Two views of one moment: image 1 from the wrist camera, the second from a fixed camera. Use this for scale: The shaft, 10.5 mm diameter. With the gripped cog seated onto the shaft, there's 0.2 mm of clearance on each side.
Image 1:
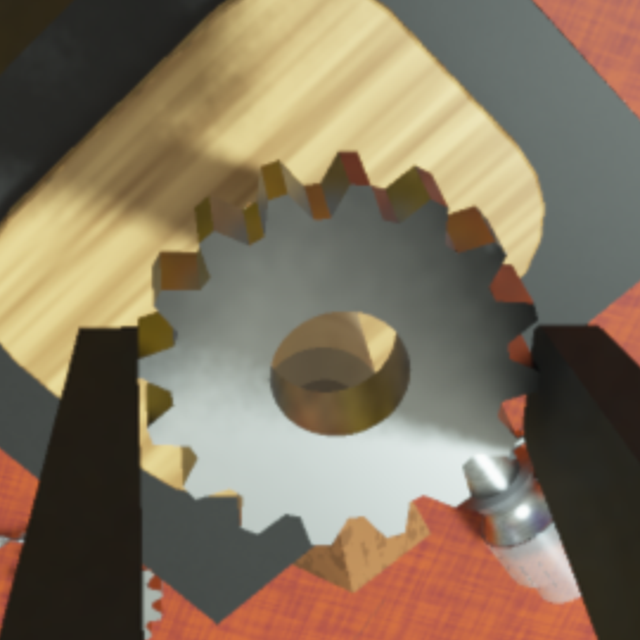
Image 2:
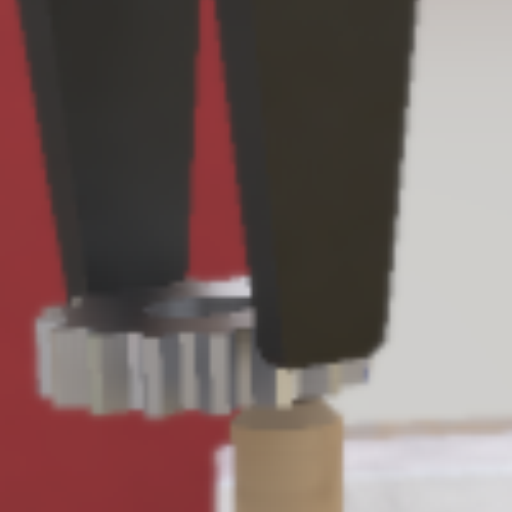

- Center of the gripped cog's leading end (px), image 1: (328, 333)
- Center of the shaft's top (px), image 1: (323, 413)
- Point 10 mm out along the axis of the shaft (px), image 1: (337, 476)
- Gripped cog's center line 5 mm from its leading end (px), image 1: (336, 361)
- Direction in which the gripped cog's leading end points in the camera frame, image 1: [-0.02, -0.43, 0.90]
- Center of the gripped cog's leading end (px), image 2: (204, 383)
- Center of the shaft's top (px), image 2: (286, 398)
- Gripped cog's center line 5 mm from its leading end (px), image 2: (202, 330)
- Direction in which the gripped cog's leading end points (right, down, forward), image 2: [0.09, 0.95, 0.31]
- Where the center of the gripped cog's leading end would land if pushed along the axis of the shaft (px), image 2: (205, 411)
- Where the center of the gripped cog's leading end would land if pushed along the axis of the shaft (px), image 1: (324, 317)

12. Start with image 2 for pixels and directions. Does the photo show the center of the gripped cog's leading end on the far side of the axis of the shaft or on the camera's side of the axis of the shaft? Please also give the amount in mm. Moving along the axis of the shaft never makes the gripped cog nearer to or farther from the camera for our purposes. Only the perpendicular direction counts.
Camera's side, 4.9 mm

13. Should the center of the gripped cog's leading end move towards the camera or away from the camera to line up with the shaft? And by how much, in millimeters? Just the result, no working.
Away, 4.9 mm
